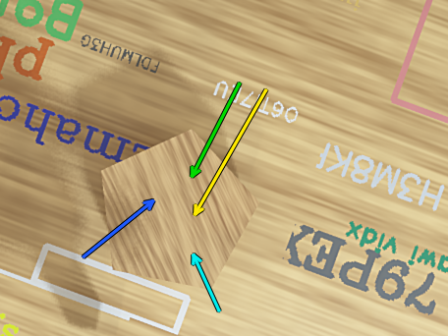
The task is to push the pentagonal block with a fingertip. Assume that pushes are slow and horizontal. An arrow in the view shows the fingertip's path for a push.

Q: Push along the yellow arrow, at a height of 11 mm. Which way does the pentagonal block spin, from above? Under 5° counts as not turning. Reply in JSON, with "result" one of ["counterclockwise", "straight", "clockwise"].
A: {"result": "clockwise"}
